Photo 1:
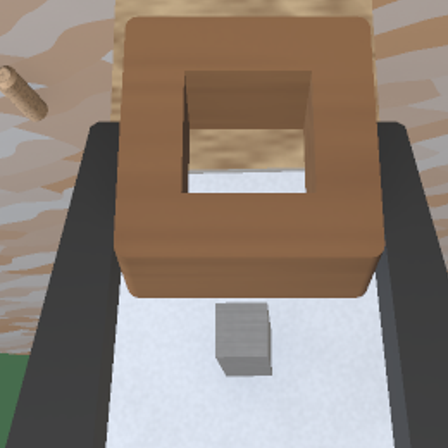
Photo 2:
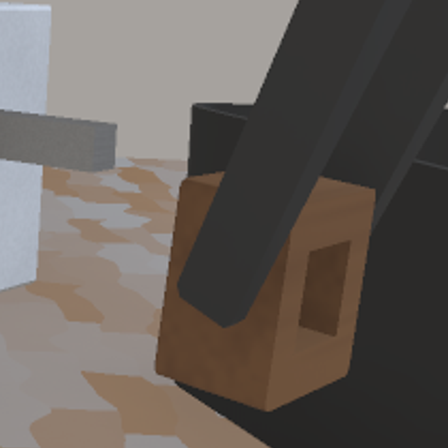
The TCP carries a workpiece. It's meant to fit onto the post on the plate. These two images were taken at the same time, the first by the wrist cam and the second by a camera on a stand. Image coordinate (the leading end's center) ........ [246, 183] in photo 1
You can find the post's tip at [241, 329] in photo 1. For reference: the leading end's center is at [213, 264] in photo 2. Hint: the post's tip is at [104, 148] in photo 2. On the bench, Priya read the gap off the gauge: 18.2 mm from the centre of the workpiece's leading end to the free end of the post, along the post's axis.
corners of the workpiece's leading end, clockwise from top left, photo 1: [137, 79], [355, 79], [368, 298], [127, 298]
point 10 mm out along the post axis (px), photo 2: [169, 156]
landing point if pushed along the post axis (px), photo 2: [93, 243]
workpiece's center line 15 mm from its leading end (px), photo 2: [318, 294]
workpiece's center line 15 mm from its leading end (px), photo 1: [248, 132]
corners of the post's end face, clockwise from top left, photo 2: [95, 126], [117, 123], [114, 168], [92, 172]
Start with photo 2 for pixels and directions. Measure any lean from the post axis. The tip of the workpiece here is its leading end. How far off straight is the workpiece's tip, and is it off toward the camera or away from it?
2.0°, away from the camera
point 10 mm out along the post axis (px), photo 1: [237, 317]
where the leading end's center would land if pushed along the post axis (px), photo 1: [252, 220]
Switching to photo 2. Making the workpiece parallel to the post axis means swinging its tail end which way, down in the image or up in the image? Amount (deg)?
up, 5.0°
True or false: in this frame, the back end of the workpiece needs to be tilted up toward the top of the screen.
True
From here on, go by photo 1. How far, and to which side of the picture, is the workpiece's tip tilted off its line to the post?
2.8° to the left
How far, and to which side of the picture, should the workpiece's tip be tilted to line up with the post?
2.8° to the right
